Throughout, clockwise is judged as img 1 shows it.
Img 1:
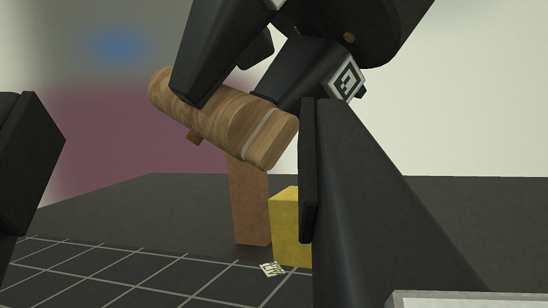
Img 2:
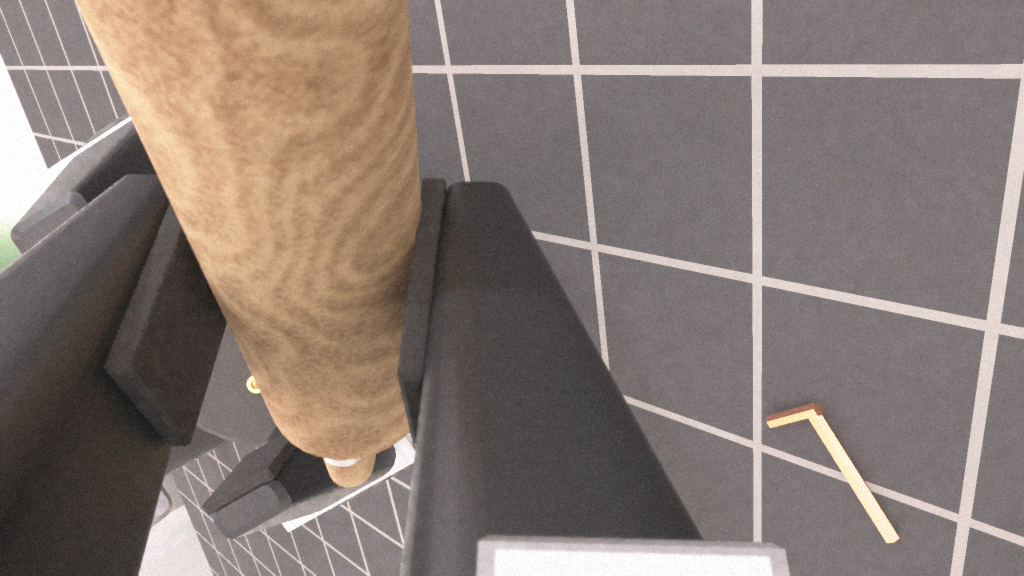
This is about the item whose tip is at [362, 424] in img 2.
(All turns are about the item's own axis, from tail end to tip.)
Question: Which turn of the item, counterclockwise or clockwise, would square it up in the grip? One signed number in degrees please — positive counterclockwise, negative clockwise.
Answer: -4.2
